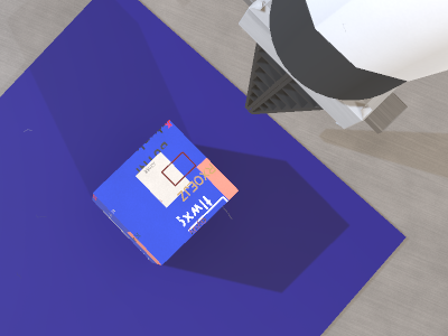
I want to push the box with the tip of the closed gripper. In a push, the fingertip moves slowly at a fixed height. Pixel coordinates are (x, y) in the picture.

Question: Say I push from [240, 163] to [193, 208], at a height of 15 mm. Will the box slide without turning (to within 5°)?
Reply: No.
